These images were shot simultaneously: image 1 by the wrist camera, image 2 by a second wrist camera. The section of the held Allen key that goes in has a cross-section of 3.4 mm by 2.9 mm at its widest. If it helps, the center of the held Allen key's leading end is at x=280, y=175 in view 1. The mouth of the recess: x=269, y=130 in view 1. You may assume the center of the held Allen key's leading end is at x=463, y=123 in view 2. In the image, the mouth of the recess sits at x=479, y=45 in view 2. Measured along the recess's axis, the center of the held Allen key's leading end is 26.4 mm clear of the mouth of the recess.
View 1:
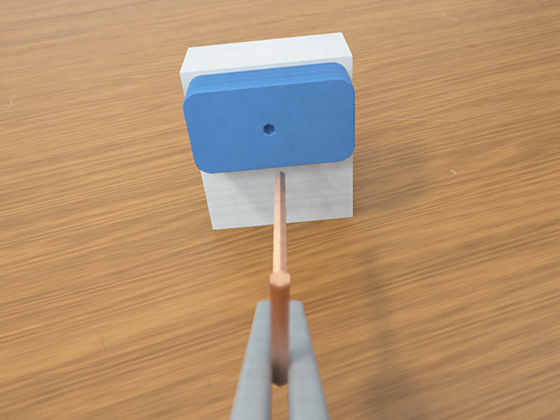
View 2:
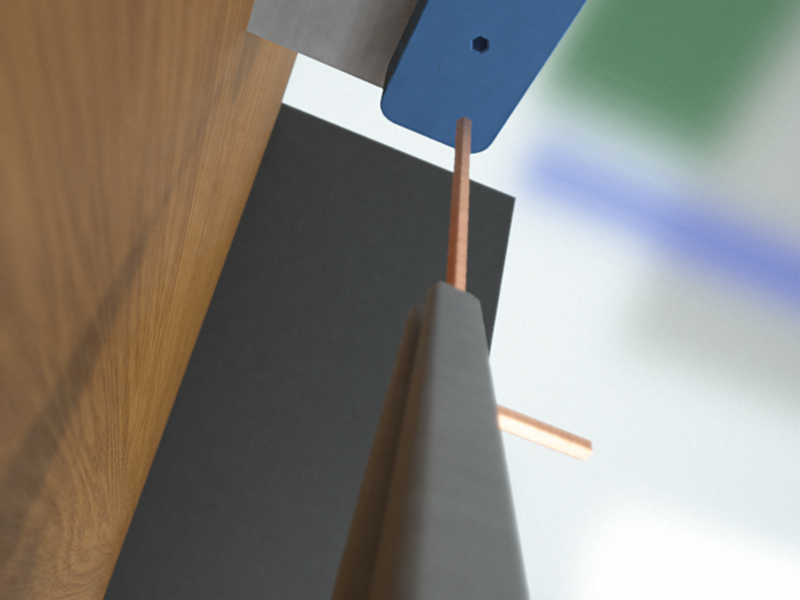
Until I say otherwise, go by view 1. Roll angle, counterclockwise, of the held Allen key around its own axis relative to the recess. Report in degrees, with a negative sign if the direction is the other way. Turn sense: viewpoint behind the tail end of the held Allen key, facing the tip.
-5

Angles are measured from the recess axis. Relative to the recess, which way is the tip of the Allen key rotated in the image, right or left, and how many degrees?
Right, 2 degrees

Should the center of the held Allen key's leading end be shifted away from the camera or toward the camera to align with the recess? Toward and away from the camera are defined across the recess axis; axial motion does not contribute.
Toward

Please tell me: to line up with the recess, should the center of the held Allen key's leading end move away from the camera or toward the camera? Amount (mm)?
Toward, 1 mm

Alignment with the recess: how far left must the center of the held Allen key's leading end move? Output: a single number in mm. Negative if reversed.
3

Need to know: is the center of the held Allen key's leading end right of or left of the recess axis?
Right
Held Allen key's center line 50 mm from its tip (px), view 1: x=280, y=307
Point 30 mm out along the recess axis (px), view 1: x=271, y=179
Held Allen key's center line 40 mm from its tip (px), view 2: x=456, y=265
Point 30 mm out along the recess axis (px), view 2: x=474, y=127
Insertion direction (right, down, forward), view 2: [0.11, -0.76, 0.64]
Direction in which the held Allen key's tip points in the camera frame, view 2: [0.09, -0.74, 0.67]
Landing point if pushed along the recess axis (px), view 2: x=469, y=52
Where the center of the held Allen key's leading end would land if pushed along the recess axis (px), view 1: x=276, y=132
